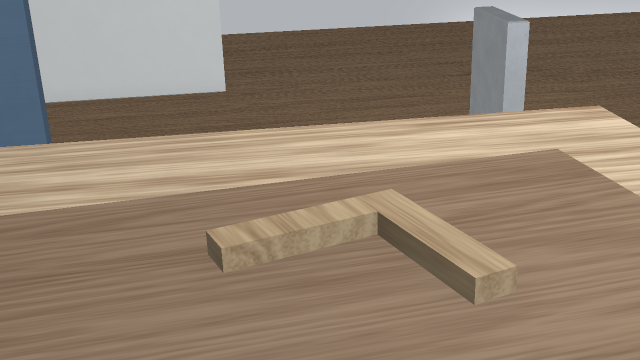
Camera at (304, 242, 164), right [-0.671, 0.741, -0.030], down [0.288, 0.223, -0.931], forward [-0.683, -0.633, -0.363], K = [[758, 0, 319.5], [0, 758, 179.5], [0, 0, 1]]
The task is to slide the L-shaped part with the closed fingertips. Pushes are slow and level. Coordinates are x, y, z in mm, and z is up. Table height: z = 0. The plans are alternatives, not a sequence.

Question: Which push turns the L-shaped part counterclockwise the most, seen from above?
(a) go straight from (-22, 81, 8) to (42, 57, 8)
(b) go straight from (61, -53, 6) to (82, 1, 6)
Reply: (b)
